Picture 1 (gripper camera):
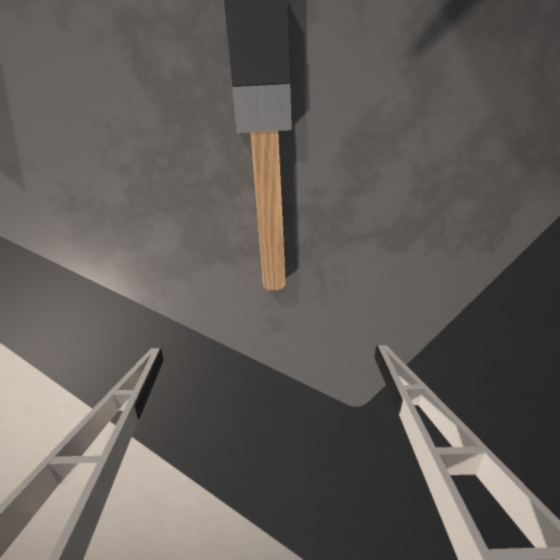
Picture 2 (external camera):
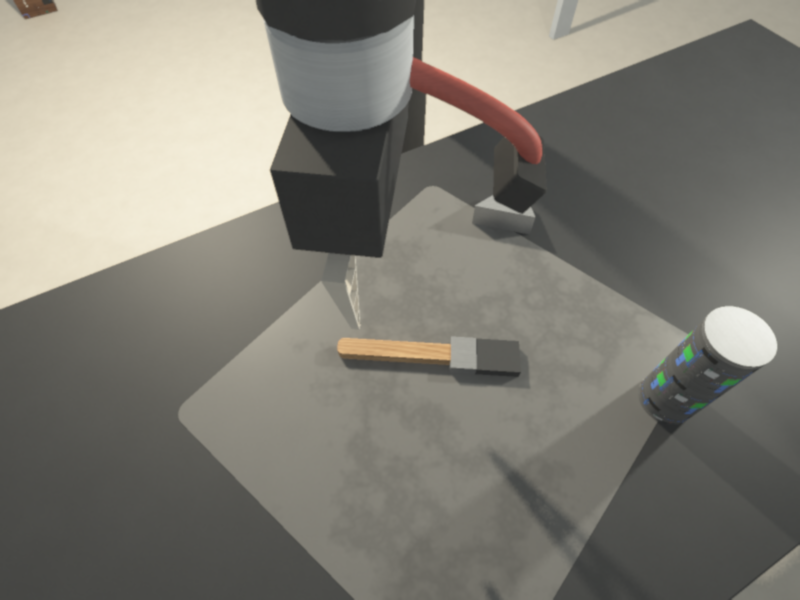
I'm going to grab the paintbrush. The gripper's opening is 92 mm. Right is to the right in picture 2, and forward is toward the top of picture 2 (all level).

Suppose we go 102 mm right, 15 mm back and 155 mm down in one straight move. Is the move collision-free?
No.
